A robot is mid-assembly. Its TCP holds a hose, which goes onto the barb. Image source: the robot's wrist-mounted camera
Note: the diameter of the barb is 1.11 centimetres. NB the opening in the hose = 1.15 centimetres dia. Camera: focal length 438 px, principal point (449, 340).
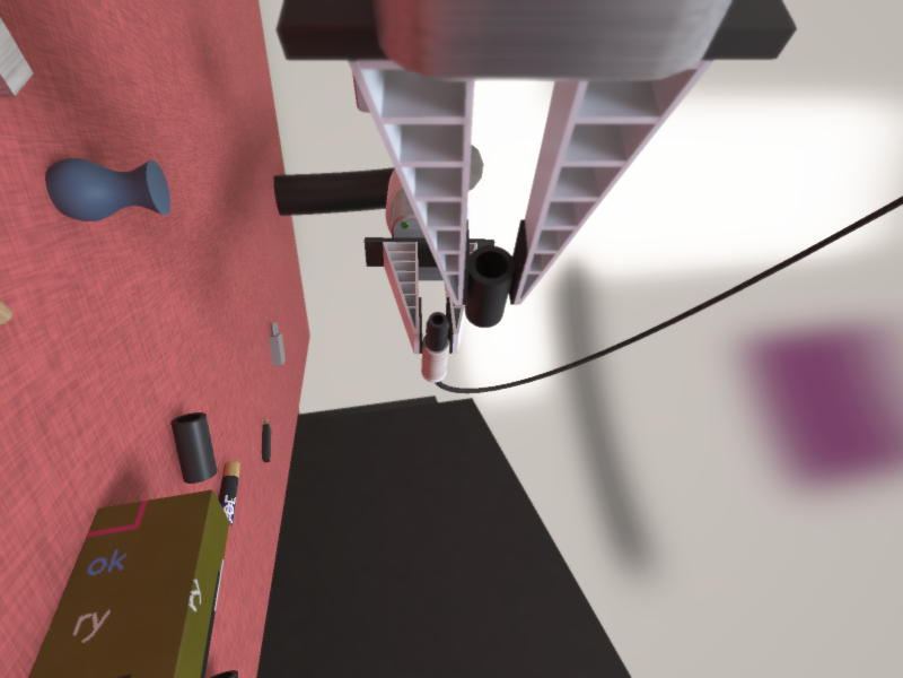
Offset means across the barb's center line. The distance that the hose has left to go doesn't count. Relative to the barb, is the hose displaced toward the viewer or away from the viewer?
Toward the viewer
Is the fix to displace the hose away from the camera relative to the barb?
Yes
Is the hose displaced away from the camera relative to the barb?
No
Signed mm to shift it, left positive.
19.6 mm
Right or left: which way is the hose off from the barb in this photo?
It's off to the right.
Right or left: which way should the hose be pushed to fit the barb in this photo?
It should be pushed to the left.
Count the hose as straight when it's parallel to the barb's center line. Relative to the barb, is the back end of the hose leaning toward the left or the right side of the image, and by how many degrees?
Toward the left side, 3 degrees
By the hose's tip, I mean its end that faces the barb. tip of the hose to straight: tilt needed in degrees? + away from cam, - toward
-5°
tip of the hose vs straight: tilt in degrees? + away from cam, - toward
+5°
